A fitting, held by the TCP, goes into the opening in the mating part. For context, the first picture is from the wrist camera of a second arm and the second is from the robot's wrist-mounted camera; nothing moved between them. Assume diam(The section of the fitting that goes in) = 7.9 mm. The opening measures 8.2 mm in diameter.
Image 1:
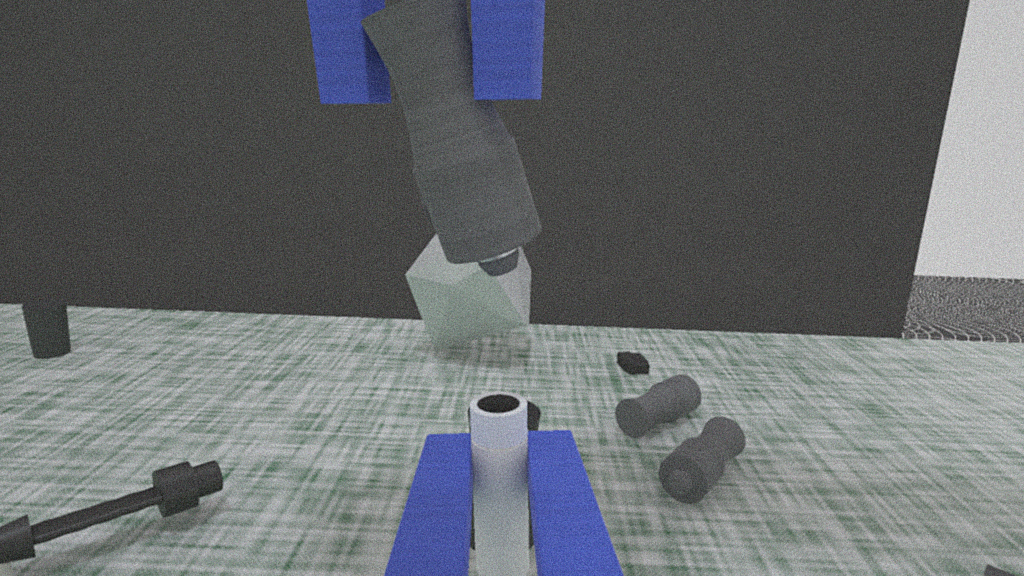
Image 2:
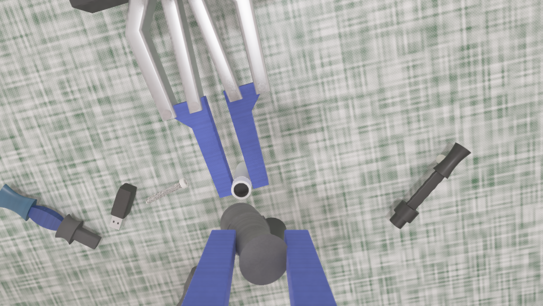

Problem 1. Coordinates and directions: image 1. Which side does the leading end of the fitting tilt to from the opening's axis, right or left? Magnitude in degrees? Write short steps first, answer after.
Leading end at (502, 270)
30 mm back along its center line: (447, 108)
If it were straight, that would be at (499, 99)
The difference has a component of 51.3 px left
At about 5.92 px/mm, that's 51.3 / 5.92 = 8.7 mm
Its back end leans asin(8.7 / 30) = 17° that way, so its leading end points right
Answer: 17 degrees right
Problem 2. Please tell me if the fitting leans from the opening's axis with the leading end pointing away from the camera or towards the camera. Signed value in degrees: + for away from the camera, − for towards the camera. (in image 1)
4
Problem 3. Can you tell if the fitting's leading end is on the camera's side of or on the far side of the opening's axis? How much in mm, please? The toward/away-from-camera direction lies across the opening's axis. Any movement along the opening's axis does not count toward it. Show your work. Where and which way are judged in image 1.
Image 1: leading end at (502, 270), opening at (498, 403)
Image 2: leading end at (237, 218), opening at (241, 190)
Let g be the gap along the axis, d the offset away from image 1's camera, and s the offset to the right in image 1
s ≈ 1.4 mm
In image 1 it looks 24.0 mm out along the axis: 0.9 g + 0.43 d = 24.0
In image 2 it looks 13.2 mm out along the axis: 0.36 g + 0.84 d + 0.4 s = 13.2
Solving: g = 24.5 mm, d = 4.6 mm
Answer: 4.6 mm to the far side
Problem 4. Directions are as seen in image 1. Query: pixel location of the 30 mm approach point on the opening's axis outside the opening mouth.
(494, 245)
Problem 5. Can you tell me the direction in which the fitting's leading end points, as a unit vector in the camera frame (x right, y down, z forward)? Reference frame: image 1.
[0.30, 0.90, 0.32]
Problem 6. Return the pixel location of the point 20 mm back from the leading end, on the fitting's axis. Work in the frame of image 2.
(247, 233)
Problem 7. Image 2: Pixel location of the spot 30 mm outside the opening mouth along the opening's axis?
(237, 214)
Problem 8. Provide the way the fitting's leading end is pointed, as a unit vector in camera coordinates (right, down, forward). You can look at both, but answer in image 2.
[-0.29, -0.10, 0.95]
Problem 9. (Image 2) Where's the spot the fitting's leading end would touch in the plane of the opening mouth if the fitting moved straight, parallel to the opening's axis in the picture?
(241, 198)
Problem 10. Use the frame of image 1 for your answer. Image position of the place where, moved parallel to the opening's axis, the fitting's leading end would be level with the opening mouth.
(505, 393)
